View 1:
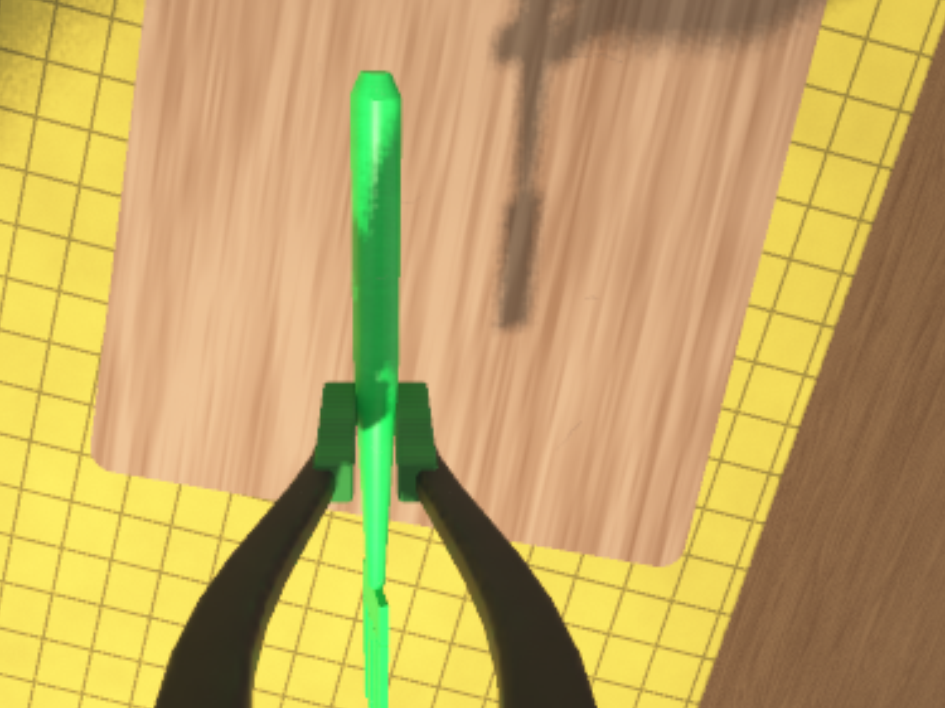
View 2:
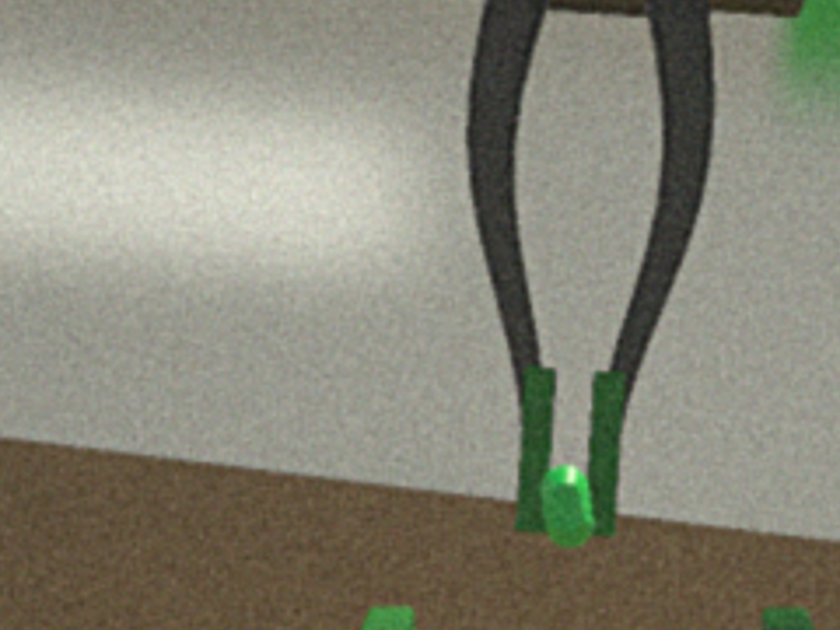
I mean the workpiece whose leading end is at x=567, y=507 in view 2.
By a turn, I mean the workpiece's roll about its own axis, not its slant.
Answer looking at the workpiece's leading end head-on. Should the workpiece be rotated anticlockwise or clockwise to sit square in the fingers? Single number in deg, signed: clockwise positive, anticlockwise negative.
11
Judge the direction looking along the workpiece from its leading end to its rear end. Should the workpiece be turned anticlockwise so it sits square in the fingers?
no
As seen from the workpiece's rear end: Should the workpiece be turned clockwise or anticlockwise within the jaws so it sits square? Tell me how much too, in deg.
anticlockwise, 11°
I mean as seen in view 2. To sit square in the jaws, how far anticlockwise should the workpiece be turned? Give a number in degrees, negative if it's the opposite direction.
-11
